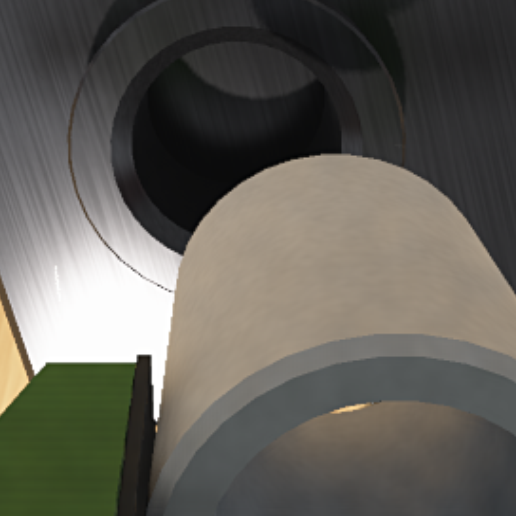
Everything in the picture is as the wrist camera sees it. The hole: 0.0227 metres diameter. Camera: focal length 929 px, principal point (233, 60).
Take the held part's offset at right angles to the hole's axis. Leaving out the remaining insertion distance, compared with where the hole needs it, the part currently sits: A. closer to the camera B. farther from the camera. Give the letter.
B
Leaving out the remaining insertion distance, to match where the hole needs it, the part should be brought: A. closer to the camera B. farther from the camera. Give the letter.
A
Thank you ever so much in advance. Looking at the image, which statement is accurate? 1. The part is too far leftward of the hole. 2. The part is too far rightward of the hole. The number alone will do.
2
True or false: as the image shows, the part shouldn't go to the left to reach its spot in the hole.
False
